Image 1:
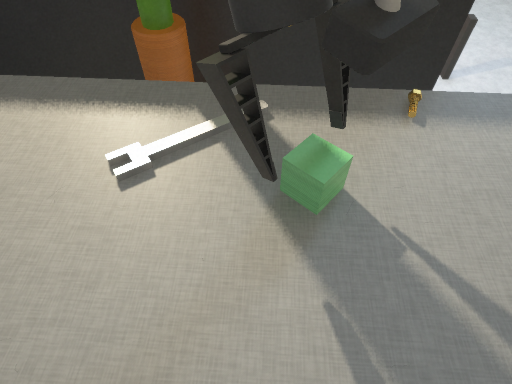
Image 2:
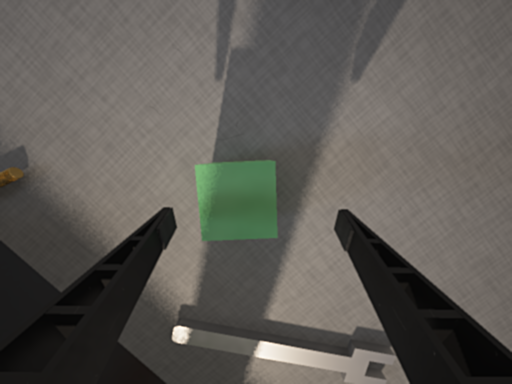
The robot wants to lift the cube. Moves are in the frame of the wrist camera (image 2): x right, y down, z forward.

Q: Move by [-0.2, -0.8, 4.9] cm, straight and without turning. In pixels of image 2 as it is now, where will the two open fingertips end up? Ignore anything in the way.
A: [195, 200] and [309, 201]

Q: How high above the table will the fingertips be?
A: 1.1 cm

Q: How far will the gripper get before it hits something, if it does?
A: All the way

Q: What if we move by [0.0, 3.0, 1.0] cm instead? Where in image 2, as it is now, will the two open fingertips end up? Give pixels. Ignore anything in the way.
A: [181, 263] and [329, 264]

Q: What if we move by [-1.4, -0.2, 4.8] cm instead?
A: [181, 207] and [295, 209]

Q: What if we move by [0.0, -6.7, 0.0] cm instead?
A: [175, 101] and [335, 103]

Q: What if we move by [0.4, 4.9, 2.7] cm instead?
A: [195, 281] and [326, 283]

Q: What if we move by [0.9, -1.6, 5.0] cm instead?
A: [210, 190] and [323, 191]

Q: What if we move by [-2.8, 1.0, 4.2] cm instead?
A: [160, 223] and [279, 224]

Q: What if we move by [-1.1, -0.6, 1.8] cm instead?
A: [169, 205] and [309, 207]
